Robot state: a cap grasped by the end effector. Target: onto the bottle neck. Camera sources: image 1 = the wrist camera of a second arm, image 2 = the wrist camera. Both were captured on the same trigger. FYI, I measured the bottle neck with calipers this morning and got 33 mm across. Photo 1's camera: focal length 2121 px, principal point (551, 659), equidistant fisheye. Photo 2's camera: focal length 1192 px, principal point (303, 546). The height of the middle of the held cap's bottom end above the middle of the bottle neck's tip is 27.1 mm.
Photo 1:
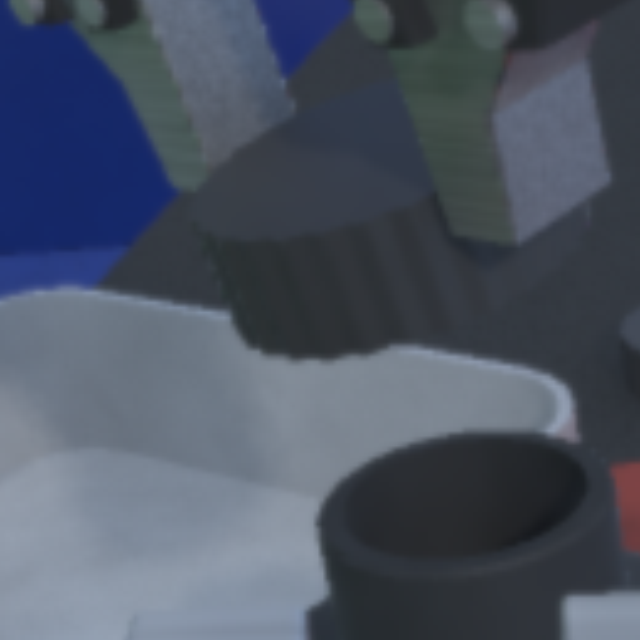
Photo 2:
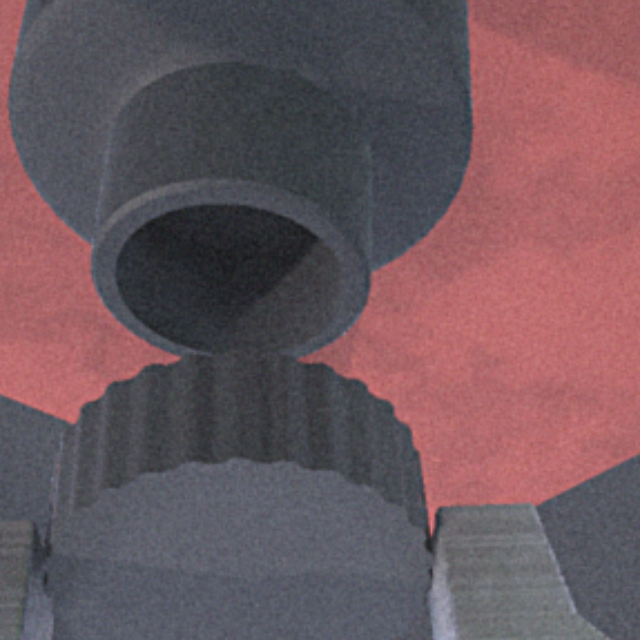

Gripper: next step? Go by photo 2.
Tilt the cap's tail end 4° left and 10° farther from the camera, pivoting on its leading end. Move the cap 2.6 mm left and 0.5 mm farther from the camera. Then guide it straight on.
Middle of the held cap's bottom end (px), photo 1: (410, 262)
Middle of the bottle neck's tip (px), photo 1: (464, 496)
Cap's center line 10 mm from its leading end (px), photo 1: (379, 177)
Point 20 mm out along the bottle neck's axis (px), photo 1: (438, 328)
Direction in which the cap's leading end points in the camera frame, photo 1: [0.28, 0.78, 0.56]
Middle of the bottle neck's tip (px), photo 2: (230, 286)
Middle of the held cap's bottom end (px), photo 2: (239, 483)
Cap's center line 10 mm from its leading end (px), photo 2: (240, 559)
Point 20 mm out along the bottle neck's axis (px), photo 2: (219, 428)
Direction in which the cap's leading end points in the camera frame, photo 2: [-0.04, -0.80, 0.60]
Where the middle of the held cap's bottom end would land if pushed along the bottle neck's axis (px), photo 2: (252, 285)
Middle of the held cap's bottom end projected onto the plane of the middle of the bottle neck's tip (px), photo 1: (447, 490)
